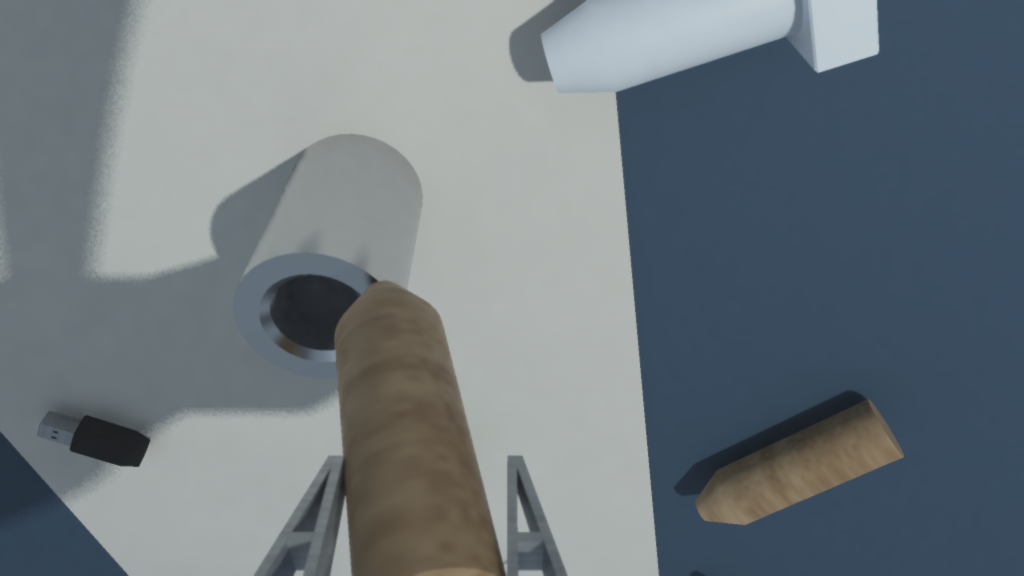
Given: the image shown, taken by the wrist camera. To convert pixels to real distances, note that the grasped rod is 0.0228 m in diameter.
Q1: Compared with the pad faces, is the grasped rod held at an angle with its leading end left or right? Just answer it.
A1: left
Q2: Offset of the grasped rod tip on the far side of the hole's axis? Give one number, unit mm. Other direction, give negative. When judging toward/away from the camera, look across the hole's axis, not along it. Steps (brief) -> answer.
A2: Leading end at (383, 296), hole at (317, 320)
Gap along the axis ≈ 2.5 mm
Pushed straight in, it lands at (385, 289)
Its miss has a component of 46.1 px closer to the camera
Scale that way ≈ 3.29 px/mm
Offset = 46.1 / 3.29 = 14.0 mm
So: -14.0
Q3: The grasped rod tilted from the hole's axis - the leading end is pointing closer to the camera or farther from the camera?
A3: farther
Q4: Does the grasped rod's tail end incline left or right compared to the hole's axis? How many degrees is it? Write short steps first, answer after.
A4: Leading end at (383, 296)
50 mm back along its center line: (411, 470)
If it were straight, that would be at (344, 477)
The difference has a component of 62.6 px right
At about 5.82 px/mm, that's 62.6 / 5.82 = 10.8 mm
Its tail end leans asin(10.8 / 50) = 12° that way, so its leading end points left
So: right, 12 deg
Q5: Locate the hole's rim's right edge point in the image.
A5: (365, 332)
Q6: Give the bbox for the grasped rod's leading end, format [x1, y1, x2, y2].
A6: [363, 280, 403, 312]
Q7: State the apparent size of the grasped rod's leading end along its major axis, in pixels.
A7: 40 px
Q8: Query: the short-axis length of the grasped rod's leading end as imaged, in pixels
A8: 31 px
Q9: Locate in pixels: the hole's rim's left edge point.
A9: (268, 308)
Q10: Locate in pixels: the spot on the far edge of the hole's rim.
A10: (309, 354)
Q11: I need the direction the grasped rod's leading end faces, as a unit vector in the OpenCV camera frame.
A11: [-0.23, -0.60, 0.77]
